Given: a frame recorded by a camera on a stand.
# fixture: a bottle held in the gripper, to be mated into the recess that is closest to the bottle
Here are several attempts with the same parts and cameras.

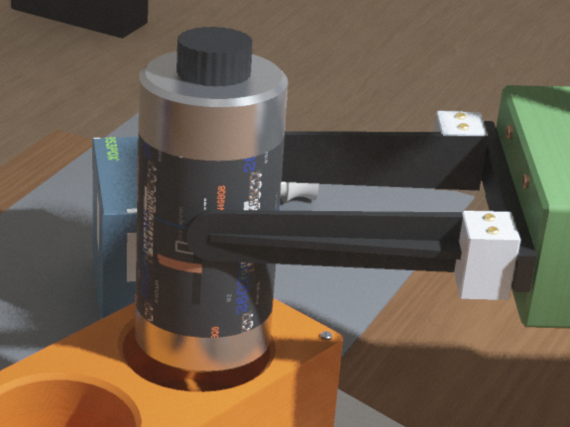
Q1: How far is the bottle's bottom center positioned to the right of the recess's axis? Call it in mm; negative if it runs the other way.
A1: +2.2

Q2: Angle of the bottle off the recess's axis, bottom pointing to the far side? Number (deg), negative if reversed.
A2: -3

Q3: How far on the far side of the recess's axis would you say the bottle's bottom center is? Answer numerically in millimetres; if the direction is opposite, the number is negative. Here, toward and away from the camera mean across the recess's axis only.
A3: +1.3

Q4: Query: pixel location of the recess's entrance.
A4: [196, 344]

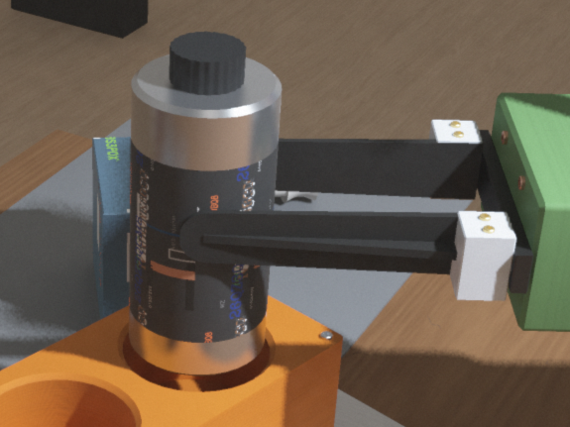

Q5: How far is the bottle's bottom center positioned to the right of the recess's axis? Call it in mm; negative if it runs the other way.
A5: 0.0

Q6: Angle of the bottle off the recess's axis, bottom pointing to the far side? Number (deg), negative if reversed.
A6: 0

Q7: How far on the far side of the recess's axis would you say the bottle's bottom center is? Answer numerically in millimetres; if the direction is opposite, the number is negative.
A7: 0.0

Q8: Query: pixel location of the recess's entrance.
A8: [196, 344]

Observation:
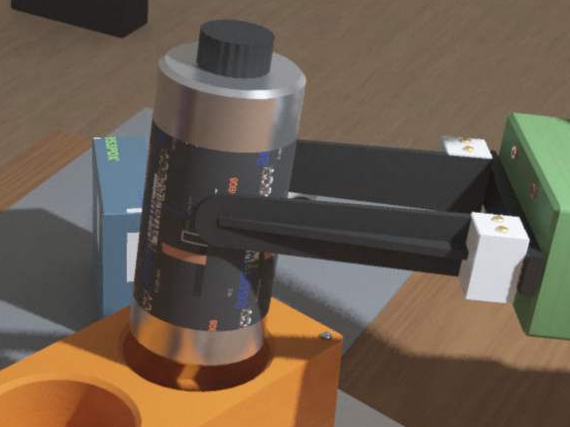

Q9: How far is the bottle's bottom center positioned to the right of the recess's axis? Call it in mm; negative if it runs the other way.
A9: -0.2

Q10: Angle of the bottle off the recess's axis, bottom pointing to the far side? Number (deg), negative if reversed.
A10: -5

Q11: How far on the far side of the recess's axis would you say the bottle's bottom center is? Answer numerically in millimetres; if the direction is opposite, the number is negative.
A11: +0.2

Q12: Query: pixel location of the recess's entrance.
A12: [196, 344]

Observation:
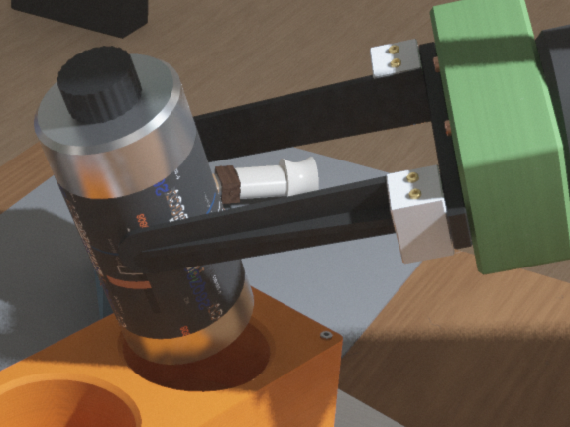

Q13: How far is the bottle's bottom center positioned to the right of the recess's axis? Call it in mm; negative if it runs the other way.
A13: -3.1

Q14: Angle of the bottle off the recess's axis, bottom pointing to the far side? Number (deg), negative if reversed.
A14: +12

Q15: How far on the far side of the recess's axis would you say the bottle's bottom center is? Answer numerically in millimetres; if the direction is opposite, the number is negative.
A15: +6.3

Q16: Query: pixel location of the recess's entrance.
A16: [196, 344]

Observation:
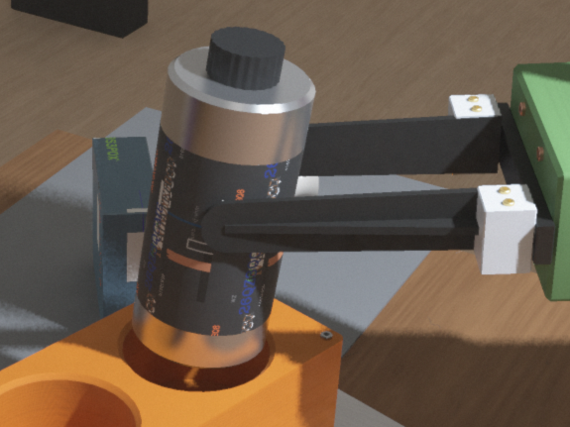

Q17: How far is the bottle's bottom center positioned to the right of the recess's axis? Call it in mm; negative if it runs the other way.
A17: +0.5

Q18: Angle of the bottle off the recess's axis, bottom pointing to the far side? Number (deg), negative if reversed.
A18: -1

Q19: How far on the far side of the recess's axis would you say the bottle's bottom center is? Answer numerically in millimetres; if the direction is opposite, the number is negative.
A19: +3.5

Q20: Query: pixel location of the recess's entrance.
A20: [196, 344]

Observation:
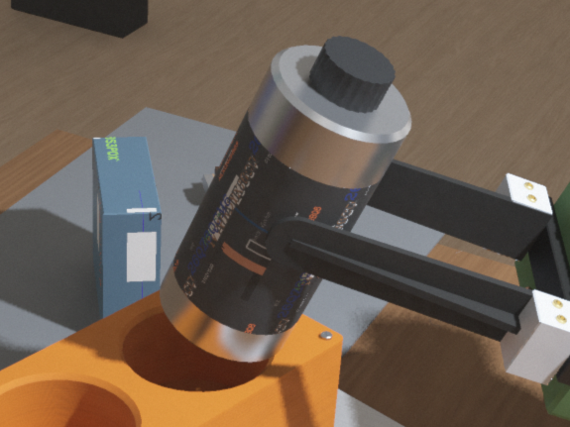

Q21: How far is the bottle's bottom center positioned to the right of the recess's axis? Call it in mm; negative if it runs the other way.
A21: +9.0

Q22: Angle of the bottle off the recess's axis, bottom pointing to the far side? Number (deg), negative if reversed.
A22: +7

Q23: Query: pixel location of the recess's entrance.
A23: [196, 344]

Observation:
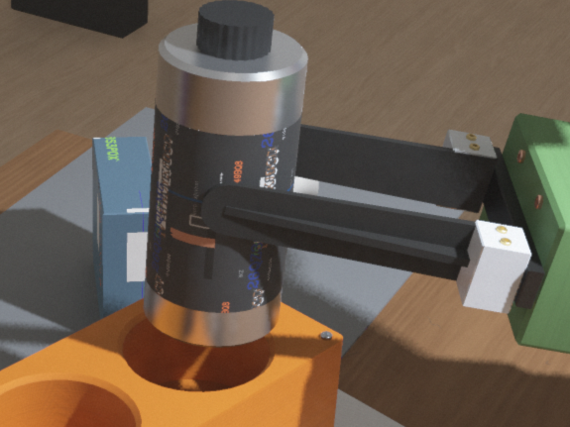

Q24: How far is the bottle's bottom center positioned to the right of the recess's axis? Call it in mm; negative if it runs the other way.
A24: +5.0

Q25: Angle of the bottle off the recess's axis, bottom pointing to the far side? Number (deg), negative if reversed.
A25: -2

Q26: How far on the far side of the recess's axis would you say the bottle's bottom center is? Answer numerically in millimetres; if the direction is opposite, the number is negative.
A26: +4.6

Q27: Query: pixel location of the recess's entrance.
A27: [196, 344]

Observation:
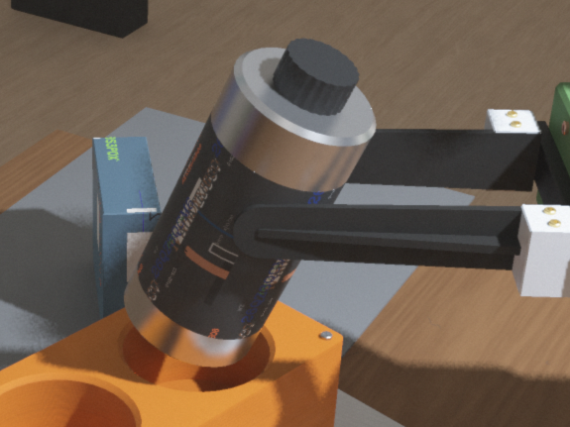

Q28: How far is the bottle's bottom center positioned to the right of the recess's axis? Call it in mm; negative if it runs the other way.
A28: -3.9

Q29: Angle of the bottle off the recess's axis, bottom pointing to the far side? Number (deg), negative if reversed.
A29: +7

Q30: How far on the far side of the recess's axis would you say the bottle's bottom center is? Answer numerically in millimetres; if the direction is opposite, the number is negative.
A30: -5.4

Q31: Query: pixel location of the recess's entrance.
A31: [196, 344]
